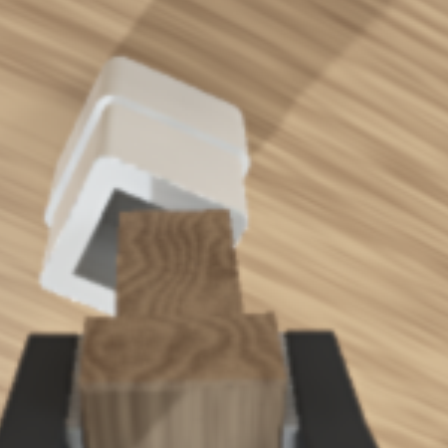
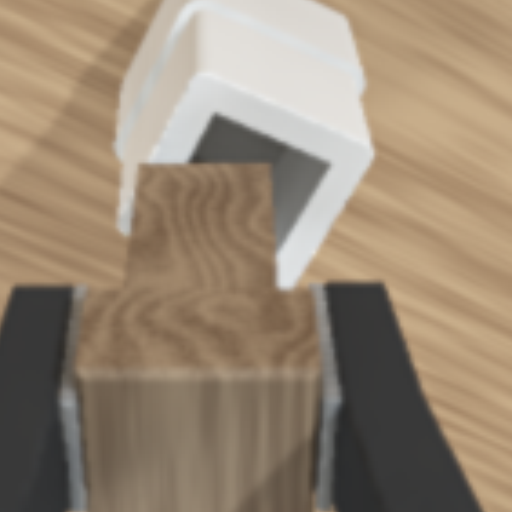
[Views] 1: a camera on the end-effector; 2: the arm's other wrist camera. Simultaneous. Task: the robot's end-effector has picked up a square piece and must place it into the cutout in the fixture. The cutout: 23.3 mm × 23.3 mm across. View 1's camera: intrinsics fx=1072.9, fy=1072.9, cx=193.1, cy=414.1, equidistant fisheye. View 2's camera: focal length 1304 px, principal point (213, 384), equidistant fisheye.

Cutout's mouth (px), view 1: (142, 251)
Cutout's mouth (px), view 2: (244, 190)
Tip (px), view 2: (204, 220)
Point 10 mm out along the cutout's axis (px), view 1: (140, 274)
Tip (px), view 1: (175, 258)
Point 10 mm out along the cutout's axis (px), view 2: (246, 218)
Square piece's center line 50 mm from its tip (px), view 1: (181, 401)
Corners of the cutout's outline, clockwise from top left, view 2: (214, 111), (332, 163), (272, 263), (157, 216)
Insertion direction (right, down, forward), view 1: [-0.02, -0.61, 0.80]
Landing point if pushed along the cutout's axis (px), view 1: (175, 242)
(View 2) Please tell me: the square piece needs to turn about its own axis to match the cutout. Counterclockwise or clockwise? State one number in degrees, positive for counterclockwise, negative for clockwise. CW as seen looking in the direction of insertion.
-26
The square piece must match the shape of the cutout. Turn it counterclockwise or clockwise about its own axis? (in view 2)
Clockwise
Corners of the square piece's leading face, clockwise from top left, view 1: (119, 211), (229, 209), (227, 302), (123, 304)
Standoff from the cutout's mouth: 7 mm
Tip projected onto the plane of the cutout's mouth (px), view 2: (204, 201)
